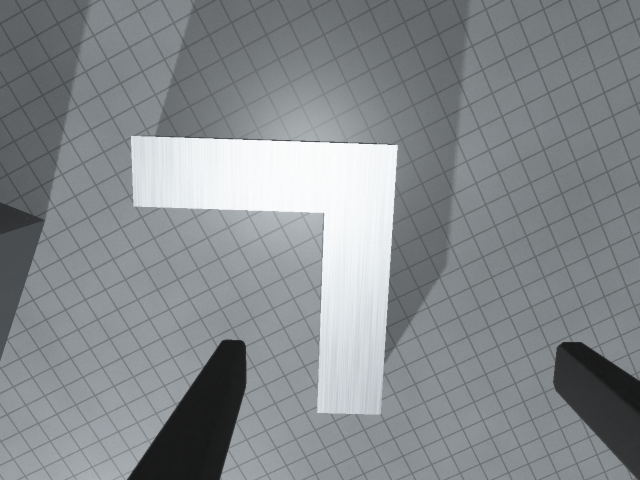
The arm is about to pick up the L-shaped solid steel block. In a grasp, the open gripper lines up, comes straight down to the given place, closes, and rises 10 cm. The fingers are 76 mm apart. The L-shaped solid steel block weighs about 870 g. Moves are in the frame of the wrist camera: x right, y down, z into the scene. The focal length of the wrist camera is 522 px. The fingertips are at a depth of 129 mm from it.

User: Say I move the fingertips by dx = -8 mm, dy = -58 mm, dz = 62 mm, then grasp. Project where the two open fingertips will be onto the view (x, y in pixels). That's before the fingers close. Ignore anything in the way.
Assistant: (248, 163) and (456, 165)

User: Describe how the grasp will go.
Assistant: A finger hits the L-shaped solid steel block on the way in.

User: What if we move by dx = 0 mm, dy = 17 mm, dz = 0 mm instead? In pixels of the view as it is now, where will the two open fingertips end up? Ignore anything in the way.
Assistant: (246, 430) and (554, 432)

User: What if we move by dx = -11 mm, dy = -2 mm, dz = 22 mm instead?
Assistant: (217, 339) and (480, 340)

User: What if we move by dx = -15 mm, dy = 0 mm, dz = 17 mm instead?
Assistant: (200, 348) and (472, 350)

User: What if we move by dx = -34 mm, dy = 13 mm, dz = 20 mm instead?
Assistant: (136, 391) and (404, 392)

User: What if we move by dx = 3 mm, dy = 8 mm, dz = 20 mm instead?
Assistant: (266, 373) and (532, 375)

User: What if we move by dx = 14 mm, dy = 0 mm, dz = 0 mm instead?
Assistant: (305, 363) and (613, 365)
